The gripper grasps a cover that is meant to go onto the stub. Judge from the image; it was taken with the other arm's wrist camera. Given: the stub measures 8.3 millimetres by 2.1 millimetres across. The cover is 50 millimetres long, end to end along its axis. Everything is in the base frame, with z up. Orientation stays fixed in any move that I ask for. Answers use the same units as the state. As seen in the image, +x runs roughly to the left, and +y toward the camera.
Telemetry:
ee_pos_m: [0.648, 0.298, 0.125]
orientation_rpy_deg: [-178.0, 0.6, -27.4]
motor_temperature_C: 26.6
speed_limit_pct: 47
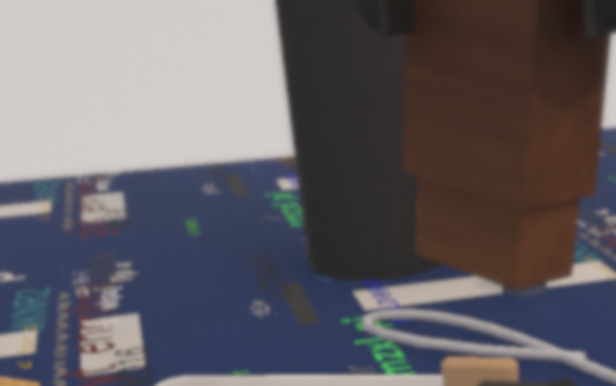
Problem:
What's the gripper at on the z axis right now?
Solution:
0.125
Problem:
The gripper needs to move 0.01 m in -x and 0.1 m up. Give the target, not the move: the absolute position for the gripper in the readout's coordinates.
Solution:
[0.638, 0.298, 0.225]
